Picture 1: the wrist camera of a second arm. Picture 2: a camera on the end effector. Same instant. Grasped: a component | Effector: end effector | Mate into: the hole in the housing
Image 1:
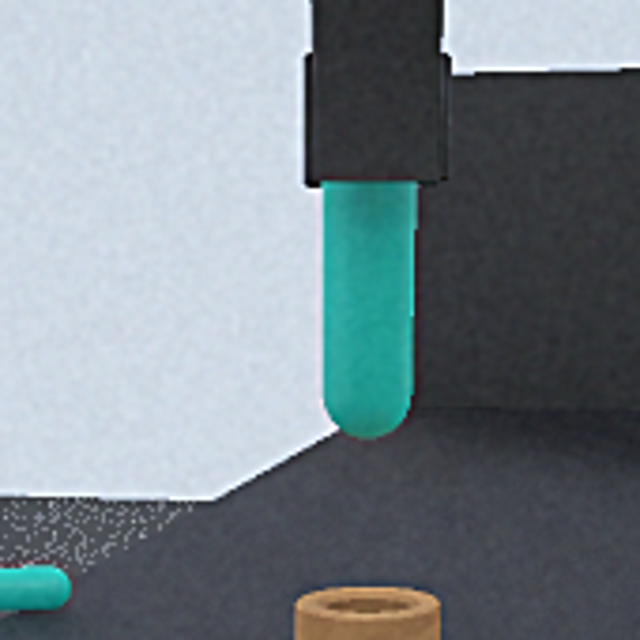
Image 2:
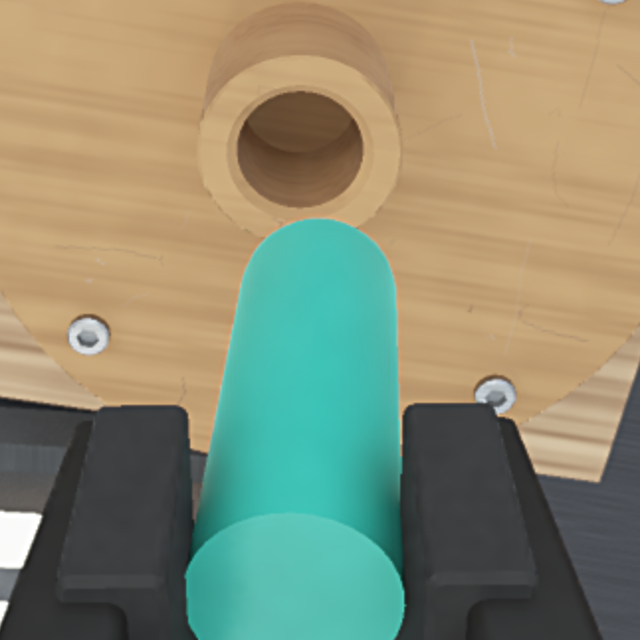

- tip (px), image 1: [366, 437]
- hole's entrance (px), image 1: [368, 601]
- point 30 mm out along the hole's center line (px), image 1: [368, 420]
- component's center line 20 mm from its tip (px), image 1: [367, 312]
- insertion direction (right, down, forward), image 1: [0.01, 0.96, 0.28]
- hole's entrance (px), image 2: [300, 154]
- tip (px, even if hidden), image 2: [321, 259]
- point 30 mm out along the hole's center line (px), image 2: [302, 275]
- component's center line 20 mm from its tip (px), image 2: [312, 370]
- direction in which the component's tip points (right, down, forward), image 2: [0.05, -0.43, 0.90]
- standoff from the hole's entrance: 27 mm
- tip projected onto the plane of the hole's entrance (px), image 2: [316, 152]
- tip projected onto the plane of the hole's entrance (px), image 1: [366, 599]
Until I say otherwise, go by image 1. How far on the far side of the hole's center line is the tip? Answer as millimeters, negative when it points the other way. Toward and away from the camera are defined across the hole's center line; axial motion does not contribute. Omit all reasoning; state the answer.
2
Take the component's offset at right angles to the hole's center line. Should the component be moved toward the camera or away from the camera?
toward the camera
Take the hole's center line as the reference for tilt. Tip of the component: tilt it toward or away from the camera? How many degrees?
Toward, 3.5°
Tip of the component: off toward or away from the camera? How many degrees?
Away, 3.5°
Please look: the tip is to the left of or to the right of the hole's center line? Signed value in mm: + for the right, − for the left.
0
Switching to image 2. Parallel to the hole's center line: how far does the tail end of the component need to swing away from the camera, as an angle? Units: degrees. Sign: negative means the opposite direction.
-0.5
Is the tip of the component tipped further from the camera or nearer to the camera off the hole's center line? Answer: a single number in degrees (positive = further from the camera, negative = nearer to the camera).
-0.5
